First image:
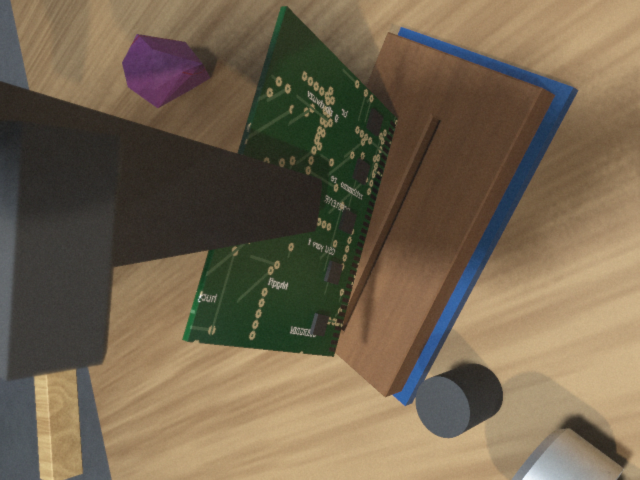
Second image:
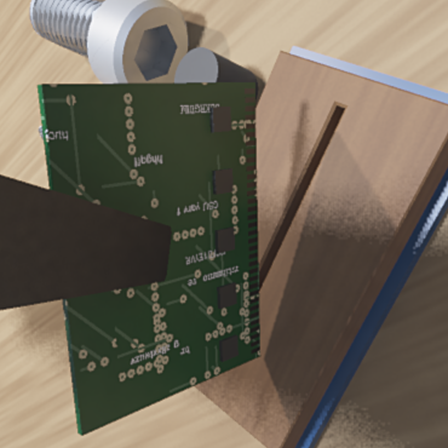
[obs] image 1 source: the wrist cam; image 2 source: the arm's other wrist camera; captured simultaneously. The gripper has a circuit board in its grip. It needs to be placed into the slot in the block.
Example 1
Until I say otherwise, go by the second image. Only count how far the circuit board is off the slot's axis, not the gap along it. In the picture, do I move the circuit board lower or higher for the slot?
Move it lower in the picture.
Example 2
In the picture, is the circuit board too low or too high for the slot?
It's too high in the picture.
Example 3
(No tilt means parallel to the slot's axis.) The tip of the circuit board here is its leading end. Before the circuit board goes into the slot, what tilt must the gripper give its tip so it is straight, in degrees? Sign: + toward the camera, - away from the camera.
-7°
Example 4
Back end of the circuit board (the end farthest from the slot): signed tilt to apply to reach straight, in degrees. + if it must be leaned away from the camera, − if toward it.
-7°
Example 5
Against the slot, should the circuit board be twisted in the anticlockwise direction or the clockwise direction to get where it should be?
clockwise
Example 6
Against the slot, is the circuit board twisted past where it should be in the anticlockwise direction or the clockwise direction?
anticlockwise
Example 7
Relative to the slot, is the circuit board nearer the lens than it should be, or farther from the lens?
Farther
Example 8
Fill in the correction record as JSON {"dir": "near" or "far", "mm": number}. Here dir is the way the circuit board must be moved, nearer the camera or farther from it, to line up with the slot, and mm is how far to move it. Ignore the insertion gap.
{"dir": "near", "mm": 0.7}
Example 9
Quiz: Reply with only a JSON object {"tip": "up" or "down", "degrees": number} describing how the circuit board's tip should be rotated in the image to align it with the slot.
{"tip": "down", "degrees": 15}
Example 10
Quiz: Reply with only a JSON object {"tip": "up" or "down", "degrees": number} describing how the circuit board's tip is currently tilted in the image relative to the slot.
{"tip": "up", "degrees": 15}
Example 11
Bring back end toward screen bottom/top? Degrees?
Toward screen top, 15°
